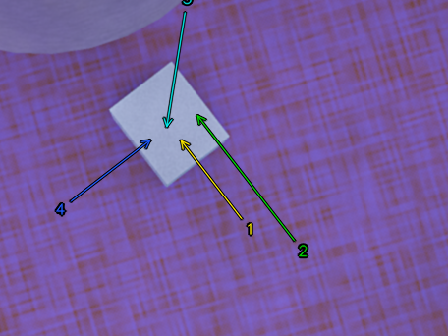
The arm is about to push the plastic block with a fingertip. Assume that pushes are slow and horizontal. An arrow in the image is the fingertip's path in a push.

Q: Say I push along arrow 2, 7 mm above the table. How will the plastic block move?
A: It slides, and turns counterclockwise by about 20° (seen from above).
